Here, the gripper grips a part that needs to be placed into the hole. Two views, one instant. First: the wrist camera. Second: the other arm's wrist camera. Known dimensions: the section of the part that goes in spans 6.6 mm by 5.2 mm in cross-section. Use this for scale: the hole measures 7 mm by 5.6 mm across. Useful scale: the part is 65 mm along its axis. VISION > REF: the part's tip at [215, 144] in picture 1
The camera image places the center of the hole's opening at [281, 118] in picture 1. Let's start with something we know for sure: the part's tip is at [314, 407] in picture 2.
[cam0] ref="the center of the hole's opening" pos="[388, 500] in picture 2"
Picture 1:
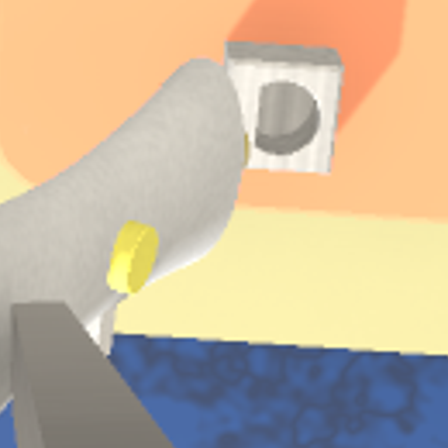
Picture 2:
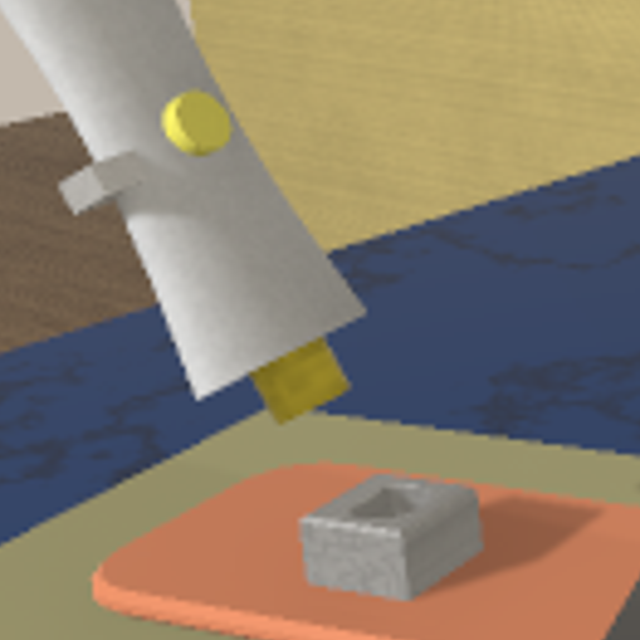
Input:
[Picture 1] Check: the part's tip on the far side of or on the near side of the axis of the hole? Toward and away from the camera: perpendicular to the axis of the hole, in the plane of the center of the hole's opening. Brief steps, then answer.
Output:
Picture 1: tip at [215, 144], hole at [281, 118]
Picture 2: tip at [314, 407], hole at [388, 500]
Let g be the gap along the axis, d the offset away from picture 1's camera, and s the offset to the right in picture 1
s ≈ -6.1 mm
In picture 1 it looks 0.6 mm out along the axis: 0.35 g + 0.94 d + 0.05 s = 0.6
In picture 2 it looks 8.6 mm out along the axis: 0.92 g - 0.36 d - 0.13 s = 8.6
Solving: g = 7.7 mm, d = -1.9 mm
Answer: Near side

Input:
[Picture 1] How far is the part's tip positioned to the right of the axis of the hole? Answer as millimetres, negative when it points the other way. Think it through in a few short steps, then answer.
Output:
Tip at [215, 144], hole at [281, 118]
Gap along the axis ≈ 7.7 mm
Pushed straight in, it lands at [209, 114]
Its miss has a component of 68.4 px left
Scale that way ≈ 11.19 px/mm
Offset = 68.4 / 11.19 = 6.1 mm
Answer: -6.1

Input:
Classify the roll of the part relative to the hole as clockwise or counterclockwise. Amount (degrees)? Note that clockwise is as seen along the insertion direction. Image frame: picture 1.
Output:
Clockwise, 3 degrees

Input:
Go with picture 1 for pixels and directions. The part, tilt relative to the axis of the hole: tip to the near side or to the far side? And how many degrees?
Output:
Far side, 9 degrees
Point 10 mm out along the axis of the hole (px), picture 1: [293, 158]
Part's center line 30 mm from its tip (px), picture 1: [54, 264]
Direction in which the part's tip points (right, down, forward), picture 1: [0.47, -0.26, 0.84]
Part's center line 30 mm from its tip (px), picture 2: [139, 87]
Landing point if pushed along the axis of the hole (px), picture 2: [325, 491]
